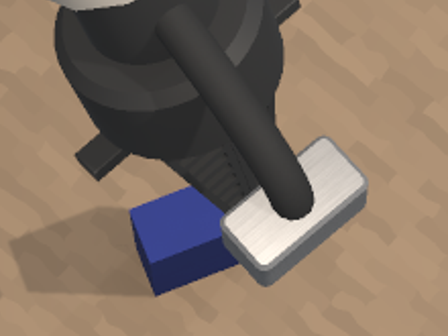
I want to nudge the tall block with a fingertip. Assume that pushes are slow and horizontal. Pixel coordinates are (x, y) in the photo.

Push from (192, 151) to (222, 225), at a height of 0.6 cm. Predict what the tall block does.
It slides, and turns clockwise by about 20° (seen from above).
